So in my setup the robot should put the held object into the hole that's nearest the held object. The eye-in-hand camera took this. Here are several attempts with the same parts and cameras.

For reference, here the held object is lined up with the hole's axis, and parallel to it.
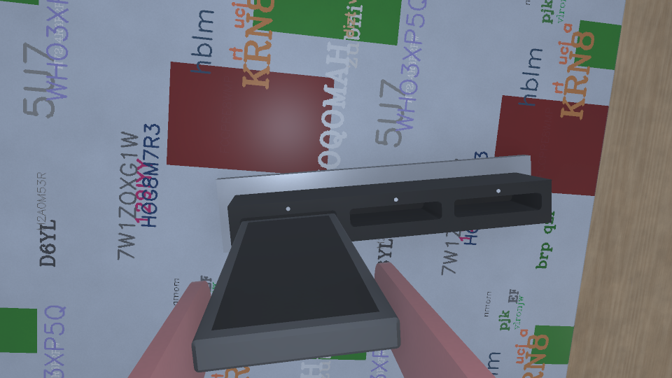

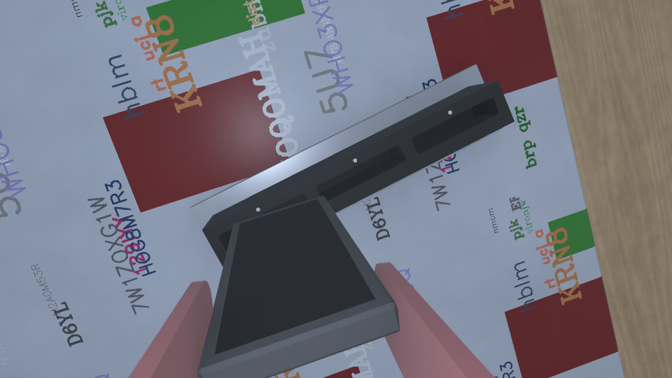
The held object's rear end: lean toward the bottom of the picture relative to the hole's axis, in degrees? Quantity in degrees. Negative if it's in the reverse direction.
+2
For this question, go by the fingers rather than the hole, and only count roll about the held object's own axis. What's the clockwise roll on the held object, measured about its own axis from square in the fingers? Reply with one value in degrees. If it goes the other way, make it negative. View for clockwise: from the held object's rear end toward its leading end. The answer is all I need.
-13
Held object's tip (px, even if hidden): (280, 216)
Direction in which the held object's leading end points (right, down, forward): [-0.16, -0.18, 0.97]
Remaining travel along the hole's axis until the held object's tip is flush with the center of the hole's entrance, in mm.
Can't tell exactly when looking along the axis: about 0 to 18 mm. A side view would settle it.
